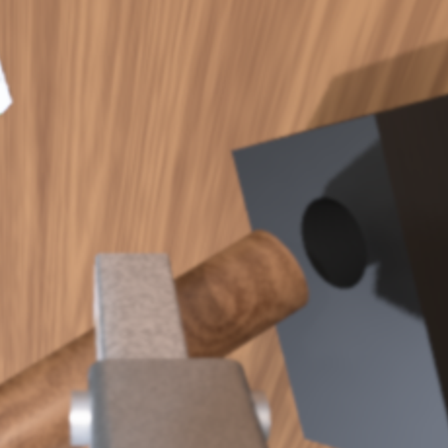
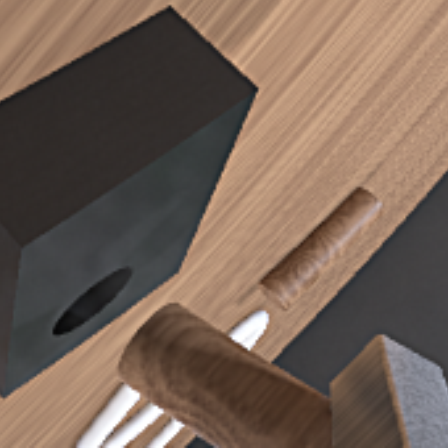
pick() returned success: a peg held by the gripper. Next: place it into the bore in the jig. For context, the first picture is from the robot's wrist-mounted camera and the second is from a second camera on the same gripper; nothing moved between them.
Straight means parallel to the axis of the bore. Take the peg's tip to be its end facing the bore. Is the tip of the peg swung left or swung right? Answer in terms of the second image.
It's swung left.
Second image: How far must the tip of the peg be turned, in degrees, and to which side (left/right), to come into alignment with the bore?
10 degrees, right
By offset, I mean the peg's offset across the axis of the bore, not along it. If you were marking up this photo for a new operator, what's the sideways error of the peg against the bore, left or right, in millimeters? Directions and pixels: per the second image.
Right, 1.7 mm
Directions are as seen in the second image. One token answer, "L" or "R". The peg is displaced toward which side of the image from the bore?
R
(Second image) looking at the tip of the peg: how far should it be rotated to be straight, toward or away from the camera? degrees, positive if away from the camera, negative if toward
-11°
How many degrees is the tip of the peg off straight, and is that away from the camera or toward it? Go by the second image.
11°, away from the camera
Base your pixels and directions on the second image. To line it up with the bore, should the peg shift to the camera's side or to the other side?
the other side
